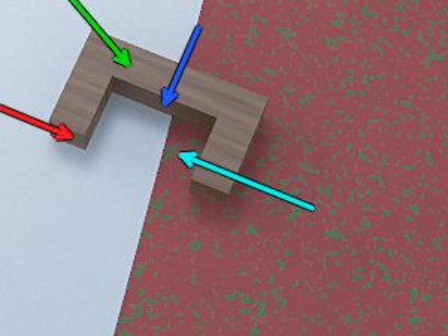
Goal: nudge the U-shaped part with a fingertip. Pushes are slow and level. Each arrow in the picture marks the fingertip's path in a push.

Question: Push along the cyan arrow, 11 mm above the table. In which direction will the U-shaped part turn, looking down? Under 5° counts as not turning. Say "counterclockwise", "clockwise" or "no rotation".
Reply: clockwise
